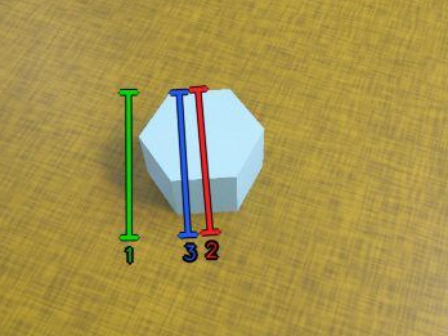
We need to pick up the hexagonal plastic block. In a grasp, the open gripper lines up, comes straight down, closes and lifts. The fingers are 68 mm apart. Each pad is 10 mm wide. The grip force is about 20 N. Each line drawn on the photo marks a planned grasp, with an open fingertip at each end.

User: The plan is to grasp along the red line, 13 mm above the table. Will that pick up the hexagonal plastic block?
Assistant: Yes
